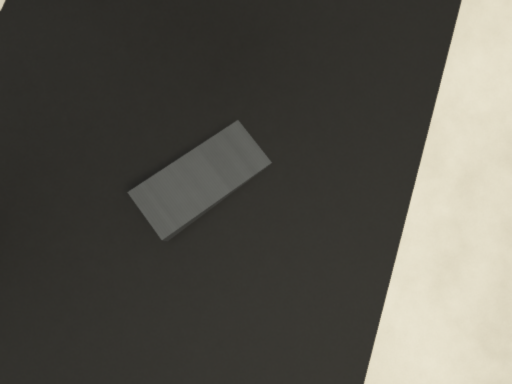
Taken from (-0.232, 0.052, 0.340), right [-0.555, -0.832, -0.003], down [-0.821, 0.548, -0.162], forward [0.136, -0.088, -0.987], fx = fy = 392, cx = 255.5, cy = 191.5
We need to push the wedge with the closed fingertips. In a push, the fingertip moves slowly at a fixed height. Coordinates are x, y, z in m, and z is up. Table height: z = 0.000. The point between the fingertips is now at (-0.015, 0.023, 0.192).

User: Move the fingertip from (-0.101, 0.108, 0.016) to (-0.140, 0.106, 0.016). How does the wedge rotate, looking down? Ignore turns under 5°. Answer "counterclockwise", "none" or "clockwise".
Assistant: counterclockwise
